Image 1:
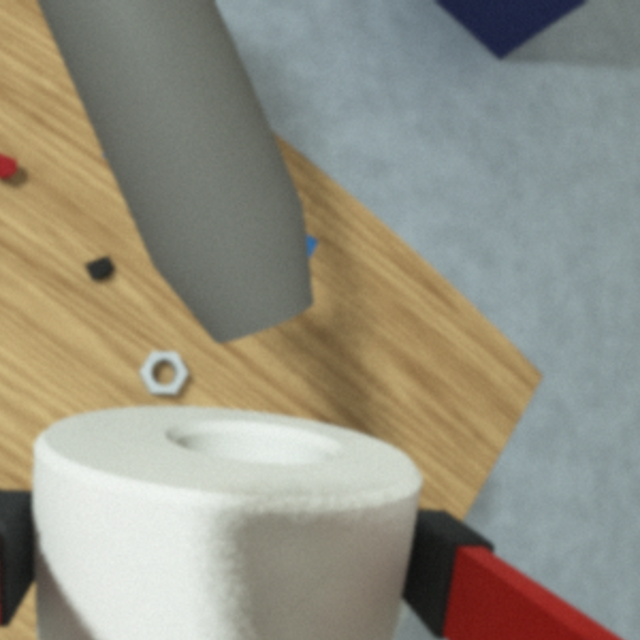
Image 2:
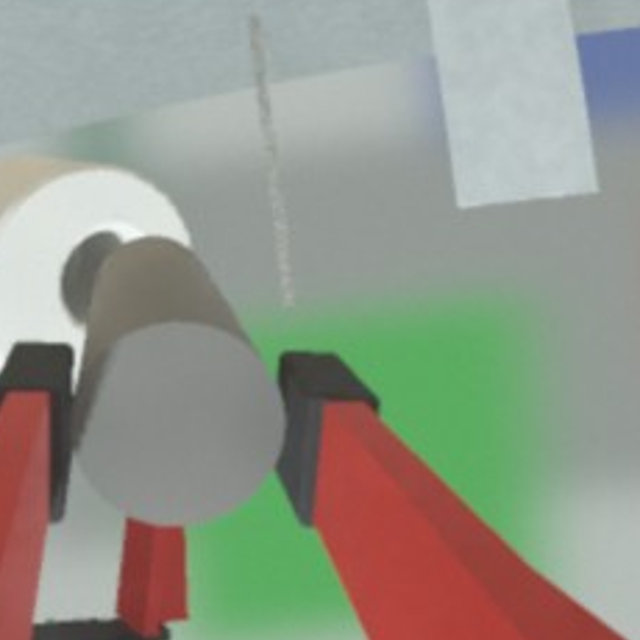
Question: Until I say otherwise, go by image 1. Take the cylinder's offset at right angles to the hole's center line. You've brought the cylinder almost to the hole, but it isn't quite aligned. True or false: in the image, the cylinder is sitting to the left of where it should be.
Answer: True

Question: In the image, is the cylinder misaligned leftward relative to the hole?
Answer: Yes

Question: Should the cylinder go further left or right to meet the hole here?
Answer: right

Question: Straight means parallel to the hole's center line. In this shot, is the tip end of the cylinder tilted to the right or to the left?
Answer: It's tilted to the right.

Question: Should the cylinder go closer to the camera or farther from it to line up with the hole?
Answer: Closer

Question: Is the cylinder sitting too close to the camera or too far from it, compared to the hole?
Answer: Too far

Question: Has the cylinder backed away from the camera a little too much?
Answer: Yes

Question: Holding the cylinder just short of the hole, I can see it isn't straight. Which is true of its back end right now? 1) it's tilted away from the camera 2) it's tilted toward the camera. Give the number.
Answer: 2
